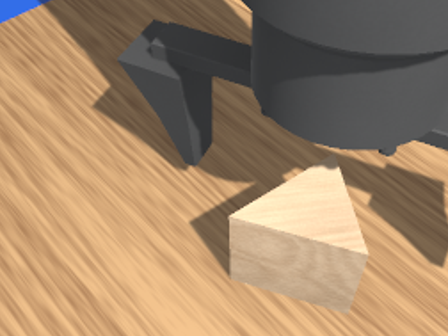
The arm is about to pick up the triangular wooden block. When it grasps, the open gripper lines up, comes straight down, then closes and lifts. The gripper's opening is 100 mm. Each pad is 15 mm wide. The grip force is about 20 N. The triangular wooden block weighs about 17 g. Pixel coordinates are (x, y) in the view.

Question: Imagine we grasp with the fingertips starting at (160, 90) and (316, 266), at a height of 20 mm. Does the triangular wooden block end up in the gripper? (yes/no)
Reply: no
